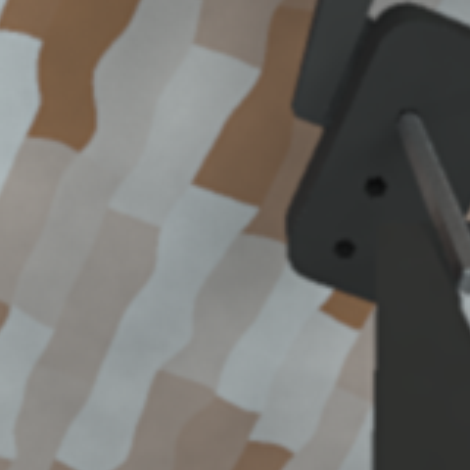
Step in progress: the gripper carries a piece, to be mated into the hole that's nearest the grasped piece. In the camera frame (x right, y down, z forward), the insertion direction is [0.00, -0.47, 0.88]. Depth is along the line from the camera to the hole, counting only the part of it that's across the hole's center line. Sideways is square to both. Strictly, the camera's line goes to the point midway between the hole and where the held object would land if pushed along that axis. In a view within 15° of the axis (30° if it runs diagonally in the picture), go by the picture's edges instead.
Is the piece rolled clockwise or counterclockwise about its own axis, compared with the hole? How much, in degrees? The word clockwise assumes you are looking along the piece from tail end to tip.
Hard to tell from this view: probably between 13° clockwise and 19° counterclockwise. I'd look again from closer, or from another side.
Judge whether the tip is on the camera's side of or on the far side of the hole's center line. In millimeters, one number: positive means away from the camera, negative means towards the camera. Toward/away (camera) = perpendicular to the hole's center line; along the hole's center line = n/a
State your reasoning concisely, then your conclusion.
Tip at (408, 122), hole at (408, 120)
Gap along the axis ≈ 1.3 mm
Pushed straight in, it lands at (407, 120)
Its miss has a component of 0.3 px towards the camera
Scale that way ≈ 4.63 px/mm
Offset = 0.3 / 4.63 = 0.1 mm
Answer: -0.1
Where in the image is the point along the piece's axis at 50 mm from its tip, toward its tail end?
(453, 232)
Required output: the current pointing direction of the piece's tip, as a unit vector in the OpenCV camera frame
[0.00, -0.47, 0.88]
